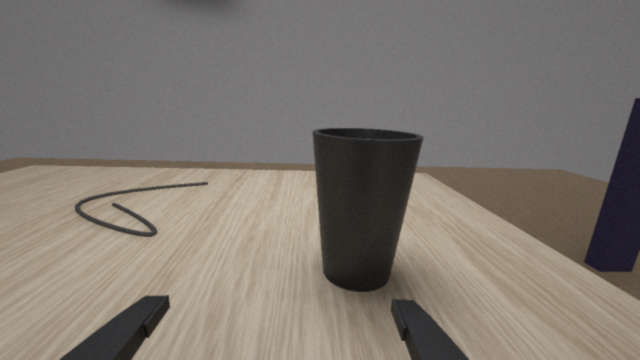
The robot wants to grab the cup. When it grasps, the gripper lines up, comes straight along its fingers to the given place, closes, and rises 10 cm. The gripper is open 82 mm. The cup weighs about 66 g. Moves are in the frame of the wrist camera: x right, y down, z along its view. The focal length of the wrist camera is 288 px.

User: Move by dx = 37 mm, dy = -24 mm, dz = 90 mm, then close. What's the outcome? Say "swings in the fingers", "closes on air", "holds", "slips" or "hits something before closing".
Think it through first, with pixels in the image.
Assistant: Open fingertips: (292, 209) and (411, 212)
Their height above the table: 51 mm
Way in: clear.
The fingers overlap it by 23 mm from their tips.
Width at the pads: 58 mm
Once gripped, the pads press on it about 10° from head-on.
Weight: about 66 g
Center of mass: (360, 208)
The pads can hold that.
Answer: holds

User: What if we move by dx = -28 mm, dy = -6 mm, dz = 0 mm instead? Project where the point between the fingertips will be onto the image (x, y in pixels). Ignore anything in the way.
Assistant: (205, 286)

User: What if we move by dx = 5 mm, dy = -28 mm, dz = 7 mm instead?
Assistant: (296, 225)

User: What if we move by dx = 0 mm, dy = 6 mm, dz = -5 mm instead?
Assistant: (279, 326)

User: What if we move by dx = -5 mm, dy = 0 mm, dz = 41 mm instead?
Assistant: (283, 268)

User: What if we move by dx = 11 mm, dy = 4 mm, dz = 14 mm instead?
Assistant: (313, 298)

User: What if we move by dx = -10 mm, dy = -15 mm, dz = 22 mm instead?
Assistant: (264, 247)

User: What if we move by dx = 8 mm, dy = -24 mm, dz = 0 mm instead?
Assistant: (304, 238)
